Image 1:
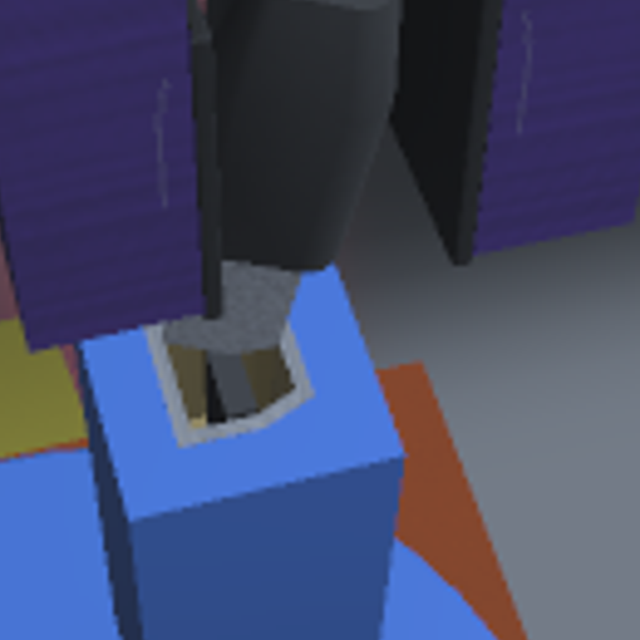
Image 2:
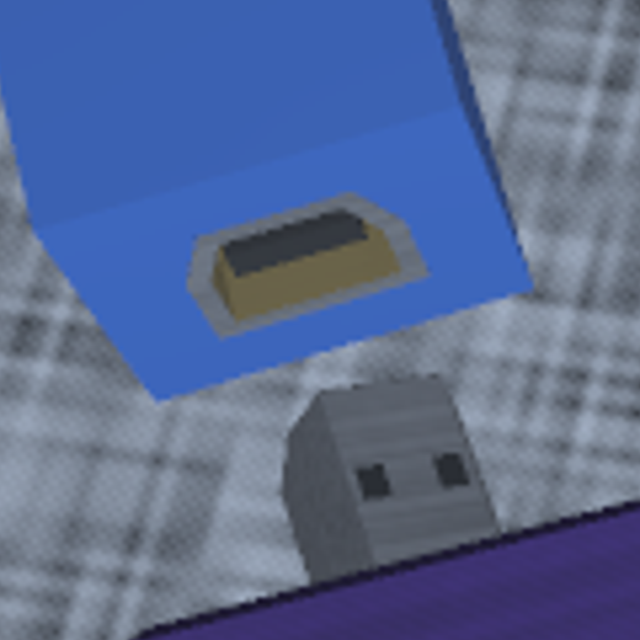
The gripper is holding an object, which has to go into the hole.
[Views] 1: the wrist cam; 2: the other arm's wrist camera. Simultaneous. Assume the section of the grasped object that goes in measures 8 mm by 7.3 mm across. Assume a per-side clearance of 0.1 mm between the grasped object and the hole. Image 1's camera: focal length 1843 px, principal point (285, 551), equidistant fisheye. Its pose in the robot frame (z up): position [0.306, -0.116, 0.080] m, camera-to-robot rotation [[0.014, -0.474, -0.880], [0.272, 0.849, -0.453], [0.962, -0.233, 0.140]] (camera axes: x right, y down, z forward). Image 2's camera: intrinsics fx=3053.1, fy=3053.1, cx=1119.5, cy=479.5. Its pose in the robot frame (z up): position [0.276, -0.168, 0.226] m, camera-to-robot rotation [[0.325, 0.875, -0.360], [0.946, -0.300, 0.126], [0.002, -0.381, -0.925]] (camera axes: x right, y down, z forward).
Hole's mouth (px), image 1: (230, 368)
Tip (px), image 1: (225, 302)
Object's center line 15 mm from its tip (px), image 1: (266, 154)
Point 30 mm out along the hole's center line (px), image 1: (224, 62)
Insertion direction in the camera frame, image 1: [-0.01, 0.47, 0.88]
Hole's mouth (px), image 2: (300, 262)
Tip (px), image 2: (370, 427)
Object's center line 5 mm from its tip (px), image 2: (399, 512)
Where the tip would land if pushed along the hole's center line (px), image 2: (325, 259)
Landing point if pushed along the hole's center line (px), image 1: (227, 382)
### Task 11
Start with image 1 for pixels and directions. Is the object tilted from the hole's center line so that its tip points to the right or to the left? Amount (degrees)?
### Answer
Left, 10°
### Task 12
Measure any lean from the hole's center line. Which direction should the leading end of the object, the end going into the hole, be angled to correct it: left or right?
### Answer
right
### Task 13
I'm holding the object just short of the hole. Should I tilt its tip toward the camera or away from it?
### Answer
Toward the camera.
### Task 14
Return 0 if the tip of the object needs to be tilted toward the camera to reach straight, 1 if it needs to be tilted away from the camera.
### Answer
0
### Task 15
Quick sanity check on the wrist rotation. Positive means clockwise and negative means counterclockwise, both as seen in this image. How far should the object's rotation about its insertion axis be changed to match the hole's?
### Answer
-21°
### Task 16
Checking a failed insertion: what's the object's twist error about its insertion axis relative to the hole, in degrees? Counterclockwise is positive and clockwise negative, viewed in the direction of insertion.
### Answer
-21°
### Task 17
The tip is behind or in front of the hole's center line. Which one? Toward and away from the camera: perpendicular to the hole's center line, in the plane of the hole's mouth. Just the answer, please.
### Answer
In front
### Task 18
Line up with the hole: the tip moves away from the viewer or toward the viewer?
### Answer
Away
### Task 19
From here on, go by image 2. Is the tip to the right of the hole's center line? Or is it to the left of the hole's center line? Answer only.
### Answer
Right
